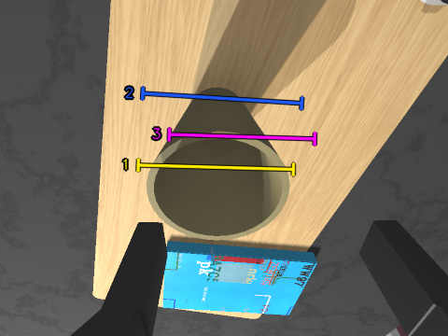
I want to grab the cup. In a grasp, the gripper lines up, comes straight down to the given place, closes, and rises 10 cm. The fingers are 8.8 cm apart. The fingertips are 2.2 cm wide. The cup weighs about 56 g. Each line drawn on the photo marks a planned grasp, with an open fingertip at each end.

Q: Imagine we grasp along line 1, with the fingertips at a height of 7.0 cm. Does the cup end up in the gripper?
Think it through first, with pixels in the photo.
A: Open fingertips: (138, 165) and (293, 169)
Way in: clear.
The fingers overlap it by 2.1 cm from their tips.
Width at the pads: 6.7 cm
Once gripped, the pads press on it head-on.
Weight: about 56 g
Center of mass: (217, 142), 0.3 cm horizontally from the middle of where it's gripped
The pads can hold that.
Answer: Yes
